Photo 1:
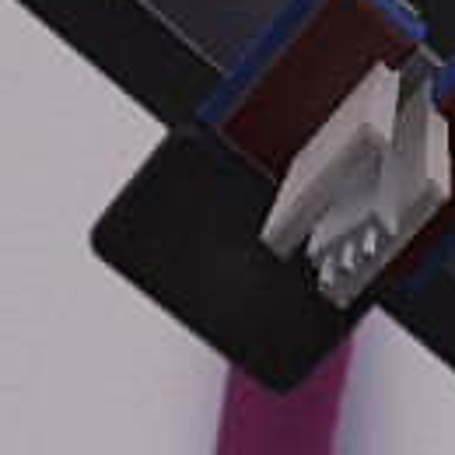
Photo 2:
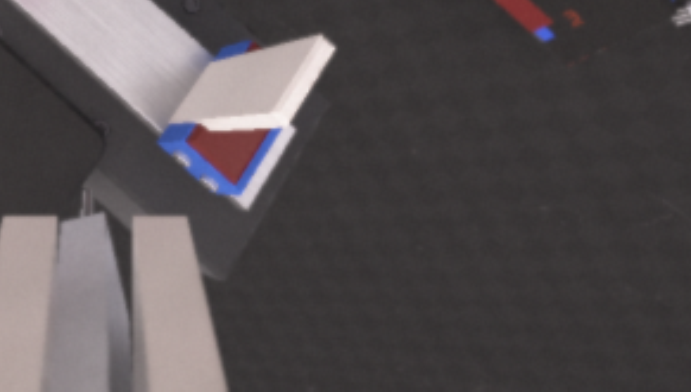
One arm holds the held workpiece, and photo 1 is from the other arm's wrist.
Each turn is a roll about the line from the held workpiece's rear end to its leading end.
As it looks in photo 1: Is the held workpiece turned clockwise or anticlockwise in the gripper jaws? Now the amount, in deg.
13° clockwise

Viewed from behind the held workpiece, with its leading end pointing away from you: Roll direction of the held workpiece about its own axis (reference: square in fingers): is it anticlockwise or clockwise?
Anticlockwise
